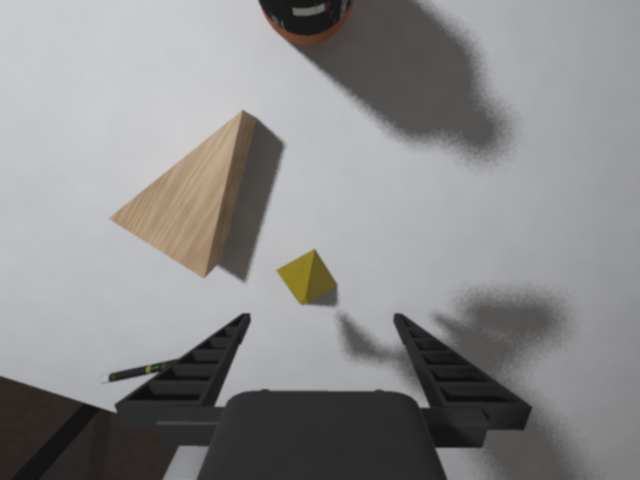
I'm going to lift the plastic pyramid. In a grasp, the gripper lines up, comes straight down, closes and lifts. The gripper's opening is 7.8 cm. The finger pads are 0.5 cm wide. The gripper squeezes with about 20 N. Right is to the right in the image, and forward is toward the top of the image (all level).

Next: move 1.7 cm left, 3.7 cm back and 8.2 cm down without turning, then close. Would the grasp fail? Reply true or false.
true

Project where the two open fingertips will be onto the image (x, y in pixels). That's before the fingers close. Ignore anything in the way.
(259, 297) and (346, 297)

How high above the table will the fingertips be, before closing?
1.1 cm

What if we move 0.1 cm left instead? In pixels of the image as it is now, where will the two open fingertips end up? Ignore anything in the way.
(248, 317) and (390, 317)

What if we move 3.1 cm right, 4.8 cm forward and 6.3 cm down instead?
(311, 207) and (419, 207)

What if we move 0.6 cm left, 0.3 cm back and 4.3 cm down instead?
(259, 284) and (368, 284)

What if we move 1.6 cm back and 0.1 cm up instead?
(252, 342) and (391, 343)
